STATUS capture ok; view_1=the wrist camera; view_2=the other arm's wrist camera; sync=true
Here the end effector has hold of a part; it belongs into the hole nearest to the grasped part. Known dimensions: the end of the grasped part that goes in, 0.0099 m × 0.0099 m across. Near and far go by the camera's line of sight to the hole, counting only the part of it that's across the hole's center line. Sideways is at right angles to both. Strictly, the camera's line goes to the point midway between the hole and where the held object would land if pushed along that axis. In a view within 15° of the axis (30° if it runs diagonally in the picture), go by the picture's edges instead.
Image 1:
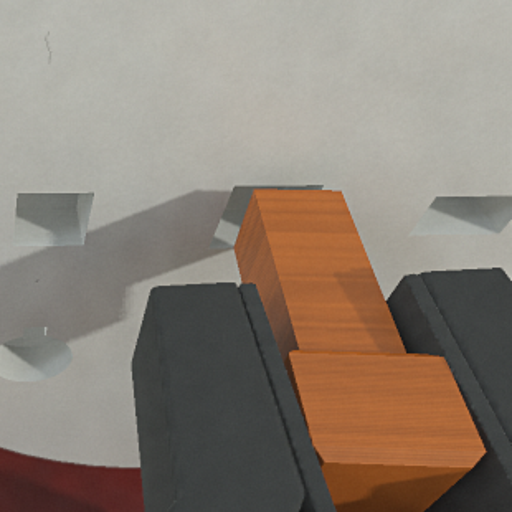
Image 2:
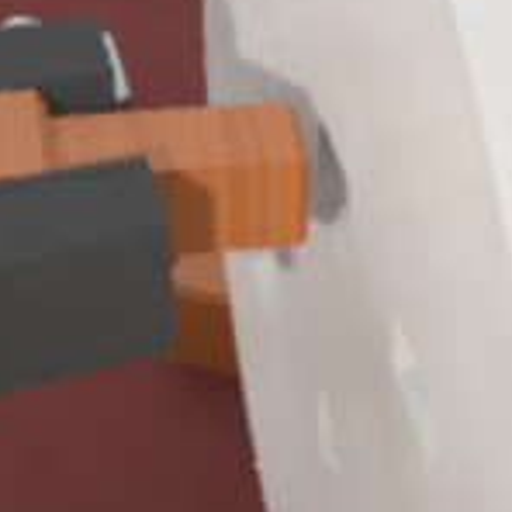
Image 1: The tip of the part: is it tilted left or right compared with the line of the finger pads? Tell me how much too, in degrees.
right, 6°

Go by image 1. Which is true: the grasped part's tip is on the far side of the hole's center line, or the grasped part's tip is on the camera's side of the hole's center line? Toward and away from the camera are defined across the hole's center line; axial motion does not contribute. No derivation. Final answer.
camera's side

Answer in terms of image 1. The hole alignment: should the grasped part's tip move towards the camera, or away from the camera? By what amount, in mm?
away, 2.8 mm

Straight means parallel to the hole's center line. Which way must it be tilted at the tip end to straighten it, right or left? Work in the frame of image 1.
left

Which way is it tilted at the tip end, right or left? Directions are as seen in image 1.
right

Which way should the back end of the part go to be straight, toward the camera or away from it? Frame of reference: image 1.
Away from the camera, by 4°.

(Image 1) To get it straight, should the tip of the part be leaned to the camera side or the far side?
Lean it 4° to the camera side.
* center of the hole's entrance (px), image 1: [263, 218]
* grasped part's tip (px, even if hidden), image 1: [283, 216]
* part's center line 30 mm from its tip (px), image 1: [353, 439]
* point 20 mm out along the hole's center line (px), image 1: [318, 347]
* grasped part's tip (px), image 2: [301, 172]
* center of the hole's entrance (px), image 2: [333, 195]
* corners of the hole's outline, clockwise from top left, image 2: [319, 113], [349, 185], [347, 277], [317, 203]
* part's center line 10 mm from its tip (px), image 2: [198, 179]
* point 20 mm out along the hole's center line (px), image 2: [131, 225]
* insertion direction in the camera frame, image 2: [0.98, -0.11, 0.19]
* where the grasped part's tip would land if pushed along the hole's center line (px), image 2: [334, 167]
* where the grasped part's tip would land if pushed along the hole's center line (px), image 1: [275, 197]

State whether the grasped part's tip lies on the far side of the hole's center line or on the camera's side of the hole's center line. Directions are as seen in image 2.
camera's side
